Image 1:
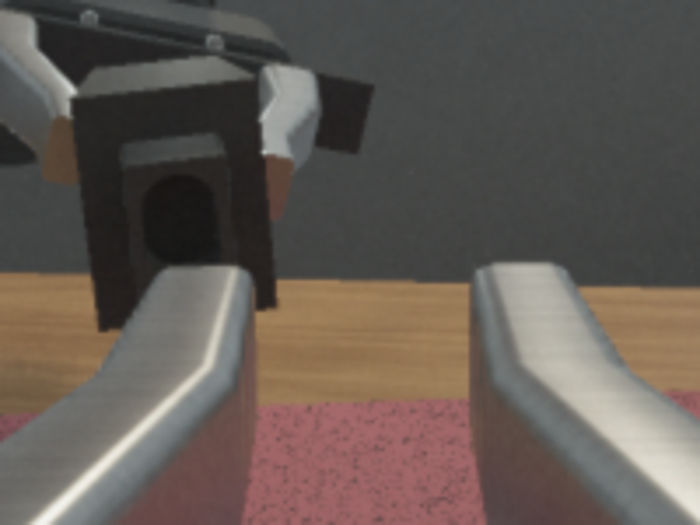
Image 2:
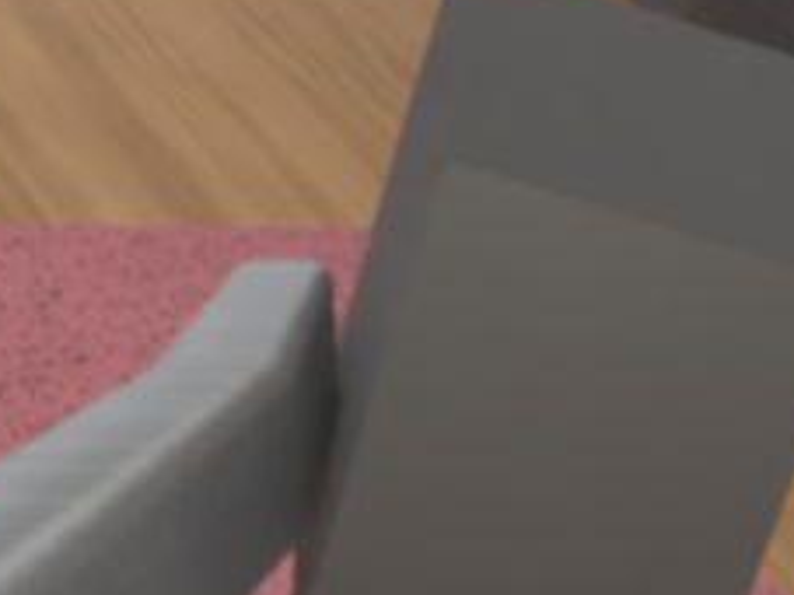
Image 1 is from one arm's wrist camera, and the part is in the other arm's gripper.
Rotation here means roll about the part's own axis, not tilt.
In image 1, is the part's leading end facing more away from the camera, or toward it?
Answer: toward
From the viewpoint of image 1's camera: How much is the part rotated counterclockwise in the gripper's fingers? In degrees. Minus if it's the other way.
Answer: +18
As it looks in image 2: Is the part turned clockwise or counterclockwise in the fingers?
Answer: clockwise
